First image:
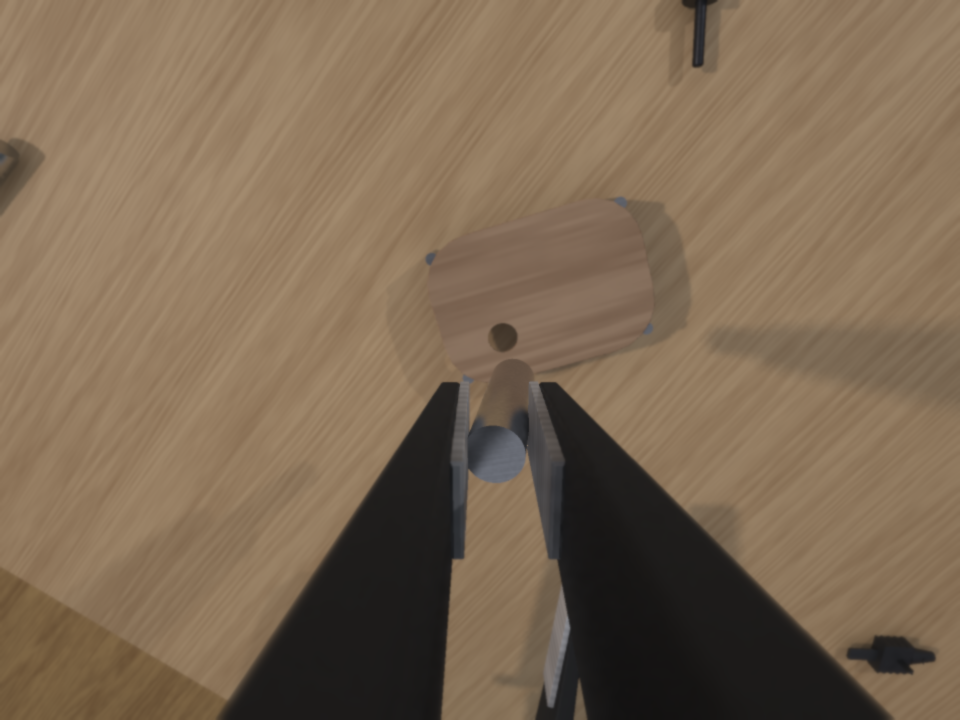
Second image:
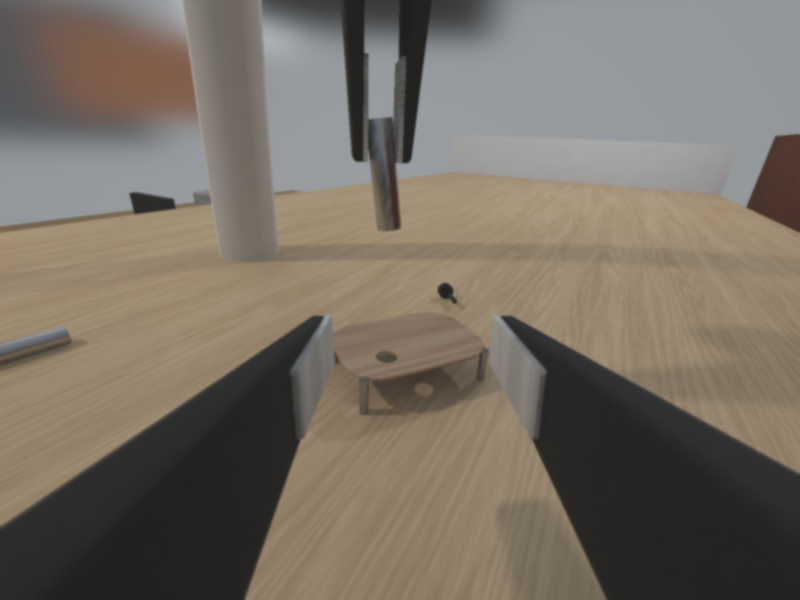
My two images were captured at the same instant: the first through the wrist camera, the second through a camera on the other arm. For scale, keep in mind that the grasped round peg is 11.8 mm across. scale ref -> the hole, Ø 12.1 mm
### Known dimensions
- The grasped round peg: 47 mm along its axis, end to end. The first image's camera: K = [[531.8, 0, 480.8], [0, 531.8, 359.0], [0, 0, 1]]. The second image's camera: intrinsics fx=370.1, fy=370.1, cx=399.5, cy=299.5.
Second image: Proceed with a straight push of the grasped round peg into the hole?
Not yet. Tilt the grasped round peg's tail end 7.4° to the right, pivoting on its tip. Shift the grasped round peg 0.7 mm to the right and 4.1 mm nearer to the camera. Then slide it straight in.
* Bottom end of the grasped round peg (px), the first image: (513, 379)
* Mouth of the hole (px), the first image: (502, 337)
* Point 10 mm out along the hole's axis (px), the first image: (503, 343)
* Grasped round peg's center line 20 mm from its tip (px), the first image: (506, 404)
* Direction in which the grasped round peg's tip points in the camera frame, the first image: [0.13, -0.26, 0.96]
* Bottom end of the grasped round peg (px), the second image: (389, 228)
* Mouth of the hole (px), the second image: (386, 356)
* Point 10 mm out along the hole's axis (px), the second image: (387, 340)
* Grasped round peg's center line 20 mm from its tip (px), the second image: (385, 184)
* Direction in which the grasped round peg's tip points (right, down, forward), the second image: [0.09, 0.90, 0.42]
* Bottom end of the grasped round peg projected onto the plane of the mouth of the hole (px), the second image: (385, 352)
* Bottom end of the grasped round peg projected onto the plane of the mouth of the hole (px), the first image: (503, 327)
